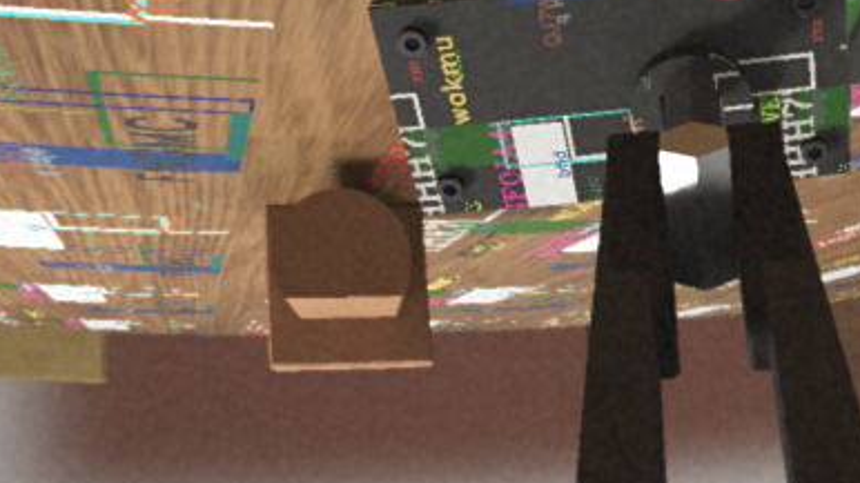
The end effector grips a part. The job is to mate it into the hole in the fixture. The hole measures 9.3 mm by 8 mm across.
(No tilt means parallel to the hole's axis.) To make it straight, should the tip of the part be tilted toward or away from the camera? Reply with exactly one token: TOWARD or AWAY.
TOWARD

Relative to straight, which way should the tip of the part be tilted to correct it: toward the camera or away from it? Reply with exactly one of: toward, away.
toward

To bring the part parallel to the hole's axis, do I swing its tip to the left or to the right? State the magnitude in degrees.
0°

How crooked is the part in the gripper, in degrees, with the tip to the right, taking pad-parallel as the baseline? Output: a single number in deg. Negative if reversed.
0

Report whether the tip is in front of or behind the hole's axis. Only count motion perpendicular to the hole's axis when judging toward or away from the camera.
in front

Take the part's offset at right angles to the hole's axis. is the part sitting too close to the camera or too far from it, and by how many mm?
too close to the camera, 2.6 mm

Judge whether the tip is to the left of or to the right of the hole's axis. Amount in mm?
0.0 mm
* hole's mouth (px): [691, 107]
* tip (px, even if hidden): [690, 94]
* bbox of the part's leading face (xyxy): [667, 72, 713, 115]
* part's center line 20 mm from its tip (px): [696, 165]
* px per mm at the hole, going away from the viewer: 5.8

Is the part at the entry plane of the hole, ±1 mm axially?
yes
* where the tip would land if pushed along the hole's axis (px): [690, 91]
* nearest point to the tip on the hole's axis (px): [692, 109]
